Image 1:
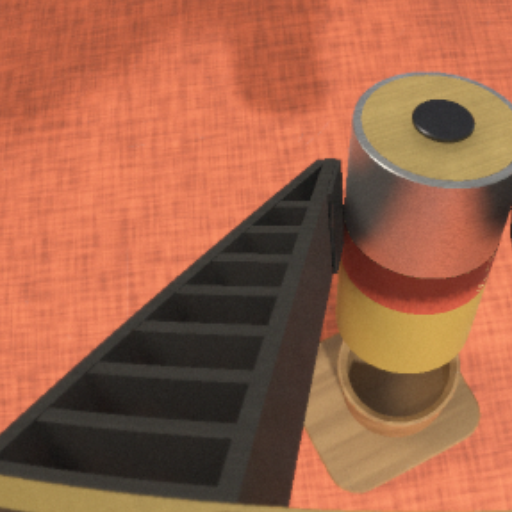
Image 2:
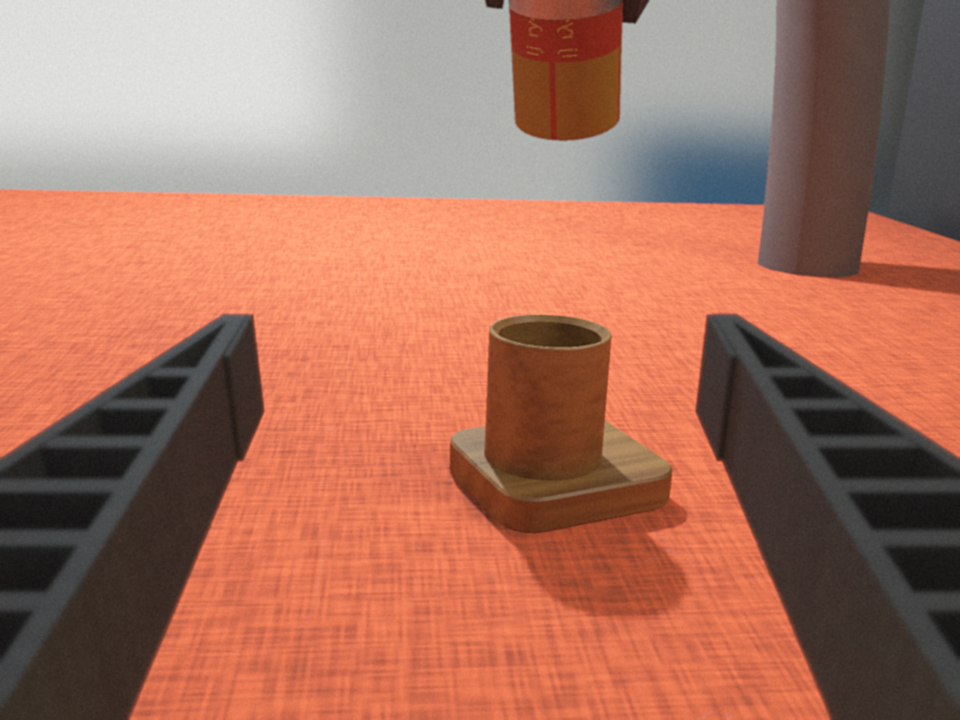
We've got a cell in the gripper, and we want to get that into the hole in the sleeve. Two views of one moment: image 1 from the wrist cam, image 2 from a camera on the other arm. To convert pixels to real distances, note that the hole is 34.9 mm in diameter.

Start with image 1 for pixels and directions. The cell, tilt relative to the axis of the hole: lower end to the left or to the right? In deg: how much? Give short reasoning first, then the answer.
Lower end at (403, 316)
50 mm back along its center line: (433, 166)
If it were straight, that would be at (414, 246)
The difference has a component of 20.2 px to the right
At about 5.41 px/mm, that's 20.2 / 5.41 = 3.7 mm
Its back end leans asin(3.7 / 50) = 4° that way, so its lower end points to the left
Answer: Left, 4°
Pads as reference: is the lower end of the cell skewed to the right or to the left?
Left
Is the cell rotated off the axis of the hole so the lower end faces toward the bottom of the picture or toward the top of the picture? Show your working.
Lower end at (403, 316)
50 mm back along its center line: (433, 166)
If it were straight, that would be at (414, 246)
The difference has a component of 87.4 px toward the top of the picture
At about 4.96 px/mm, that's 87.4 / 4.96 = 17.6 mm
Its back end leans asin(17.6 / 50) = 21° that way, so its lower end points toward the bottom of the picture
Answer: Down
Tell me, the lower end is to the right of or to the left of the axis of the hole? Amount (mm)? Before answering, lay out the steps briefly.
Lower end at (403, 316), hole at (398, 365)
Gap along the axis ≈ 69.2 mm
Pushed straight in, it lands at (395, 367)
Its miss has a component of 3.9 px to the left
Scale that way ≈ 2.99 px/mm
Offset = 3.9 / 2.99 = 1.3 mm
Answer: Left, 1.3 mm
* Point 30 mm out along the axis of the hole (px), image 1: (402, 346)
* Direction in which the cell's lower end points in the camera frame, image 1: [-0.14, 0.70, 0.70]
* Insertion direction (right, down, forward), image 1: [-0.07, 0.41, 0.91]
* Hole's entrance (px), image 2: (550, 330)
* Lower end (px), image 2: (567, 118)
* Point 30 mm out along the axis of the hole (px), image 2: (555, 242)
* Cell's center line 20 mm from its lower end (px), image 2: (566, 55)
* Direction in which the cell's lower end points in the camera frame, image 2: [0.07, 0.78, 0.62]
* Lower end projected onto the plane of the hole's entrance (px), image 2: (554, 329)
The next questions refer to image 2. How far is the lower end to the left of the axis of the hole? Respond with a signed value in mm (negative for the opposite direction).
-1.3
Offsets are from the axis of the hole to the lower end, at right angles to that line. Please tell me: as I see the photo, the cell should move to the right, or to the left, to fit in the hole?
To the left
